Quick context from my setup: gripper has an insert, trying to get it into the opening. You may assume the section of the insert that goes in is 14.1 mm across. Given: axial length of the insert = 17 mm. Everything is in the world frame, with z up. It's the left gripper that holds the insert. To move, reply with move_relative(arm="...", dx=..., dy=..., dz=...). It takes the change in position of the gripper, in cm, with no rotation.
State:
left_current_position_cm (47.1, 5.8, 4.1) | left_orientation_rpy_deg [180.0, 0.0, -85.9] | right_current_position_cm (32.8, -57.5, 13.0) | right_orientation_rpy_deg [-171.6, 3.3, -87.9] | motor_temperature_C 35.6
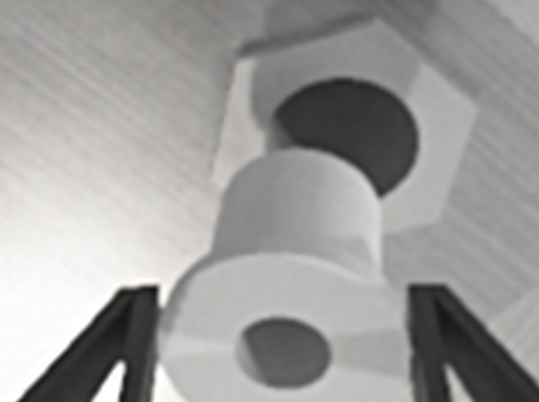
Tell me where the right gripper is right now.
(32.8, -57.5, 13.0)
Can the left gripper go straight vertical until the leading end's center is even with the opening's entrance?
move_relative(arm="left", dx=0.0, dy=0.0, dz=-0.7)
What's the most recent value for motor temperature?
35.6 C
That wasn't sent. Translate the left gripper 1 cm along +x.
move_relative(arm="left", dx=1.0, dy=0.0, dz=0.0)
